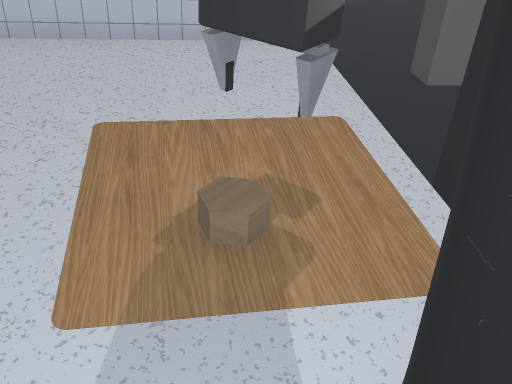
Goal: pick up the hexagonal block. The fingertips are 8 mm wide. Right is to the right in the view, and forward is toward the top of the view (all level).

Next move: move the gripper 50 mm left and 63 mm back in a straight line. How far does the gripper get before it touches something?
All the way
